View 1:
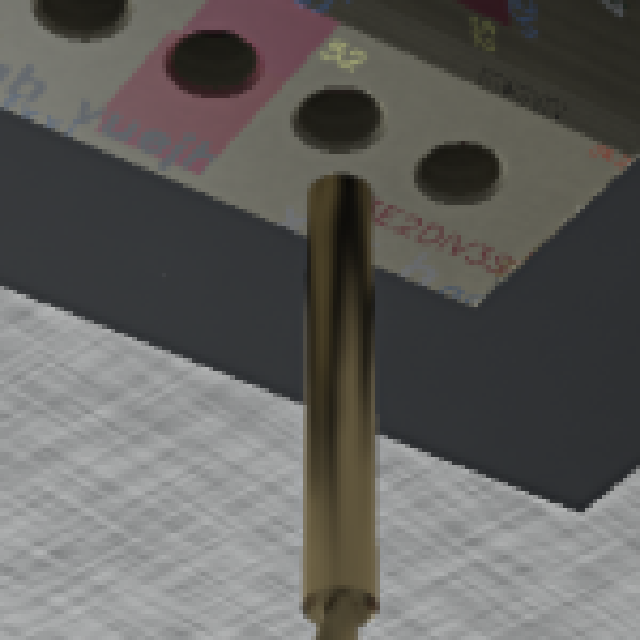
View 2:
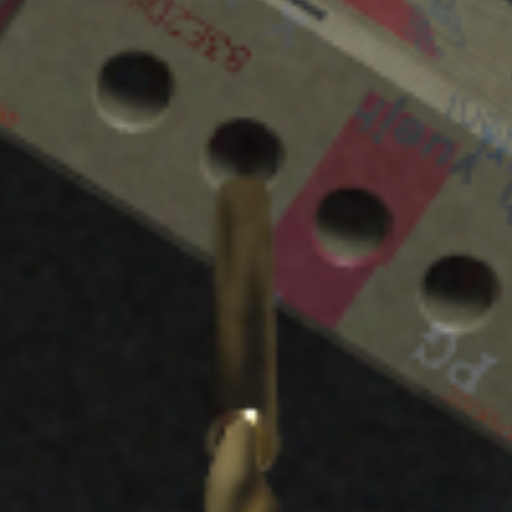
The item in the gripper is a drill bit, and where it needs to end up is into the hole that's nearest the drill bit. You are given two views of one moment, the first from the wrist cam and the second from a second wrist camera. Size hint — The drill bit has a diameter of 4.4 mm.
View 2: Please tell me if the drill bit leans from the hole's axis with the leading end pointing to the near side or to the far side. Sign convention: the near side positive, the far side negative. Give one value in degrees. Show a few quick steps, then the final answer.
If it were straight, the drill bit would be seen about 28° from end-on
It's seen about 28° from end-on
Its rear end leans 28 - 28 = 0°
=> 0
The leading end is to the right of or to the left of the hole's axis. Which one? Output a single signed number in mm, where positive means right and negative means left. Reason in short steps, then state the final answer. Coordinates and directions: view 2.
Leading end at (243, 200), hole at (243, 159)
Gap along the axis ≈ 6.2 mm
Pushed straight in, it lands at (243, 160)
Its miss has a component of 0.0 px left
Scale that way ≈ 12.76 px/mm
Offset = 0.0 / 12.76 = 0.0 mm
=> 0.0
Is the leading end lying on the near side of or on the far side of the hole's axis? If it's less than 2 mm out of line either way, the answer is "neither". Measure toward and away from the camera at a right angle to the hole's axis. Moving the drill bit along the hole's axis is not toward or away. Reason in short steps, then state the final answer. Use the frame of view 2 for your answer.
View 2: leading end at (243, 200), hole at (243, 159)
View 1: leading end at (340, 190), hole at (340, 120)
Let g be the gap along the axis, d the offset away from view 2's camera, and s the offset to the right in view 2
s ≈ 0.0 mm
In view 2 it looks 2.9 mm out along the axis: 0.45 g + 0.89 d = 2.9
In view 1 it looks 4.5 mm out along the axis: 0.75 g - 0.66 d = 4.5
Solving: g = 6.1 mm, d = 0.2 mm
=> neither
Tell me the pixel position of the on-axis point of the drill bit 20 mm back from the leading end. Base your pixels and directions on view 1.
(340, 460)
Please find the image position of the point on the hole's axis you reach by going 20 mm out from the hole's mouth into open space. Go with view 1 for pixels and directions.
(339, 371)
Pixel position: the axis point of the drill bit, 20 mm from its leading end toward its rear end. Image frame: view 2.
(242, 356)
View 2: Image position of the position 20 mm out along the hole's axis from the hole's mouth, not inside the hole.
(243, 301)
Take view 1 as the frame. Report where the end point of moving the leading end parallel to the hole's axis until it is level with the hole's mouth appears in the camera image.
(340, 118)
